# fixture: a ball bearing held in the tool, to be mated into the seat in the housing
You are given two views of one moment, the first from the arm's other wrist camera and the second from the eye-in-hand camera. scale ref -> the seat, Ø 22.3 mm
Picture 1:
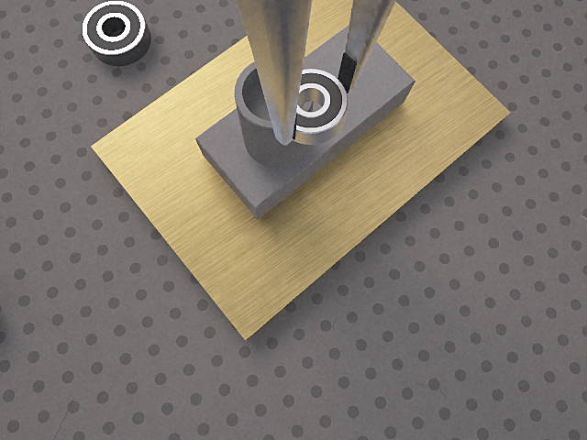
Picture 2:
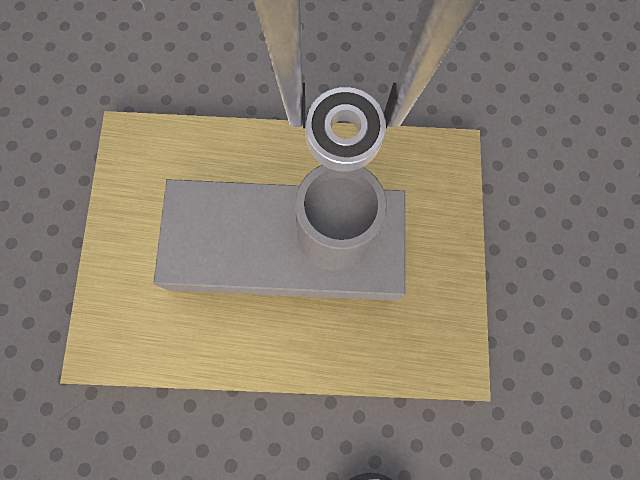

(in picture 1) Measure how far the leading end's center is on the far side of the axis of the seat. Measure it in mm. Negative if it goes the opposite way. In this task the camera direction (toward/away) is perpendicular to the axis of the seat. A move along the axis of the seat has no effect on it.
-12.7

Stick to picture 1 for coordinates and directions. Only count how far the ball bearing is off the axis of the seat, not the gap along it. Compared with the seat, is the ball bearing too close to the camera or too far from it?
Too close

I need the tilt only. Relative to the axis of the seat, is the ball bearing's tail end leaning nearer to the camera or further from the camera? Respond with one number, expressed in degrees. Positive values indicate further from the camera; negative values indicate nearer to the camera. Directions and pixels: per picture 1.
3

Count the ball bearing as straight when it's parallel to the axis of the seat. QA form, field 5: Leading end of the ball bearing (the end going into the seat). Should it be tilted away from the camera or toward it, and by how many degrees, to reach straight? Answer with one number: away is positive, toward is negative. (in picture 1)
3°

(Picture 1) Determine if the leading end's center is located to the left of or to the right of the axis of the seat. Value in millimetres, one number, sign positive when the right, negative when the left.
12.2
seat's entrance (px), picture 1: (274, 91)
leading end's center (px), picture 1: (310, 113)
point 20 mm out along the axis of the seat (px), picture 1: (273, 56)
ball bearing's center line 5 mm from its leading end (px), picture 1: (310, 104)
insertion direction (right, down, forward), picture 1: [-0.02, 0.23, 0.97]
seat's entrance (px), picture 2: (341, 203)
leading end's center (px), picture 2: (343, 134)
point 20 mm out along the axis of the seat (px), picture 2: (346, 180)
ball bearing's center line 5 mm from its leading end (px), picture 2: (345, 127)
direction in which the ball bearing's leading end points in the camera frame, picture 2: [-0.03, 0.15, 0.99]
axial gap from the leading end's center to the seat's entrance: 10.1 mm
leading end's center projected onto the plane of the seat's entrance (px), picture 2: (341, 149)
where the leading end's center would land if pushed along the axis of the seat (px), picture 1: (308, 127)
